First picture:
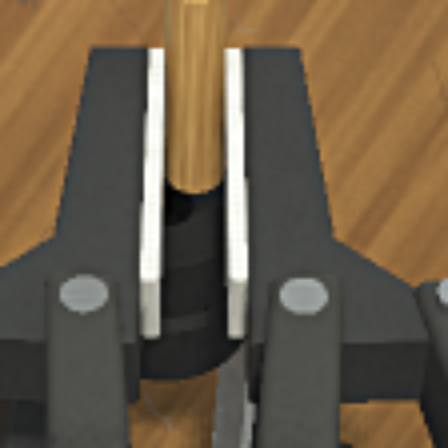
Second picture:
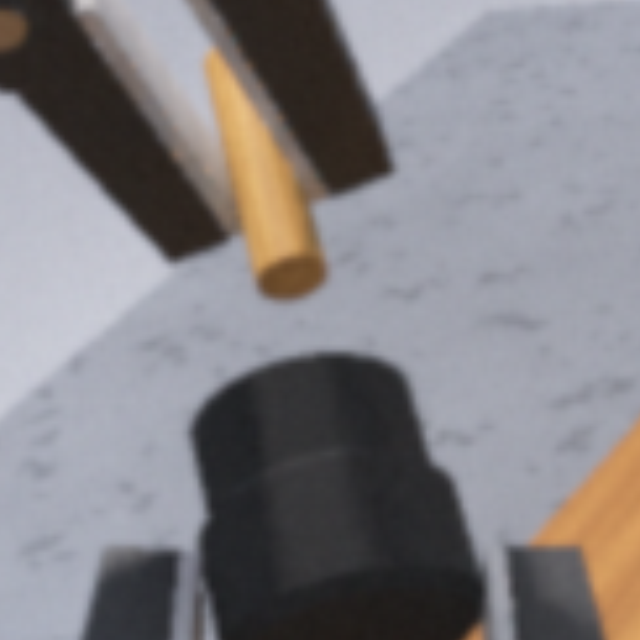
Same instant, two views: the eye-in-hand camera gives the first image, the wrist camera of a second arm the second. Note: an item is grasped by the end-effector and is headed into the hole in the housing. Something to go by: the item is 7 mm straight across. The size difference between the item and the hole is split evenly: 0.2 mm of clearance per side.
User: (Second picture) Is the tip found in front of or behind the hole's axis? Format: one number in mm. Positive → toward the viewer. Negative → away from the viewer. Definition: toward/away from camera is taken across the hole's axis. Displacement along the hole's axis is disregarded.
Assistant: 5.6
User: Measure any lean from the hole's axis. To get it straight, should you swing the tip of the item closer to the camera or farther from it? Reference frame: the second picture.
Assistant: farther
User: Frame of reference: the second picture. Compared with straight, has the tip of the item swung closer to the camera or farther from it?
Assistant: closer
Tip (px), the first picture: (194, 172)
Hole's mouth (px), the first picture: (165, 205)
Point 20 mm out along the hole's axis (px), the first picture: (167, 95)
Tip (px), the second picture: (292, 278)
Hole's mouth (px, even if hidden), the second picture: (301, 416)
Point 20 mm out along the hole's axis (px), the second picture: (259, 247)
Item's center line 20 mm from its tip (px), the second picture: (252, 125)
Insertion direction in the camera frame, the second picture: [0.24, 0.78, -0.58]
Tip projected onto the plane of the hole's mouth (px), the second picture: (318, 380)
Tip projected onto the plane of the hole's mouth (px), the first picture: (192, 234)
